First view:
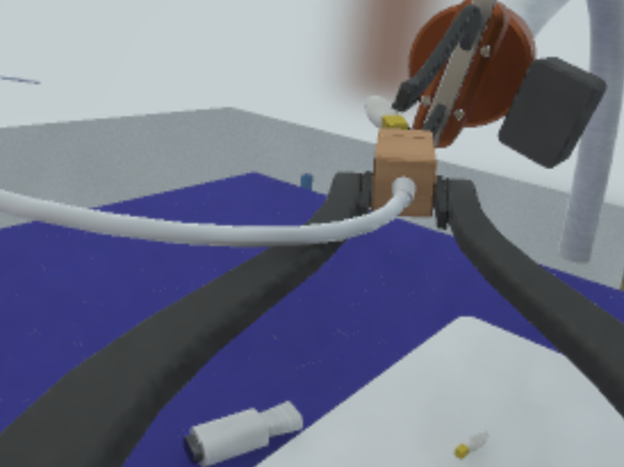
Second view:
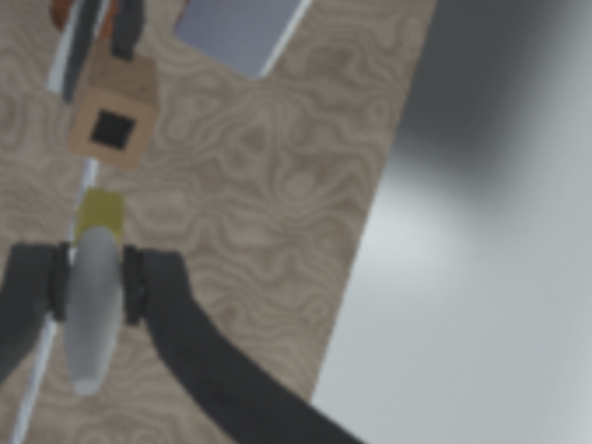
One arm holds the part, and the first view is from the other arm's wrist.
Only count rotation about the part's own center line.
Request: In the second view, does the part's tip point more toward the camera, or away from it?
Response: away

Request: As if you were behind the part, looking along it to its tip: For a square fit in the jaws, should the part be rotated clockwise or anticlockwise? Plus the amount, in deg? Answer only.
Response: 15° anticlockwise

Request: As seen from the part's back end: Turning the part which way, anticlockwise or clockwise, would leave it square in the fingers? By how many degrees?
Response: 15° anticlockwise
